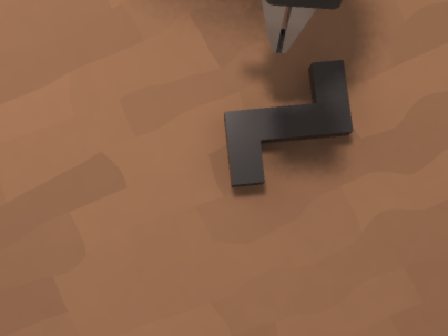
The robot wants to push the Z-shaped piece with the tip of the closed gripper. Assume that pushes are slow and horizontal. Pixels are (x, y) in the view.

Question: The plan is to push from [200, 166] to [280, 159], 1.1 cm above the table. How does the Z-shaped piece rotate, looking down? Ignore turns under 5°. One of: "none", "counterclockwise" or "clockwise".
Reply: counterclockwise
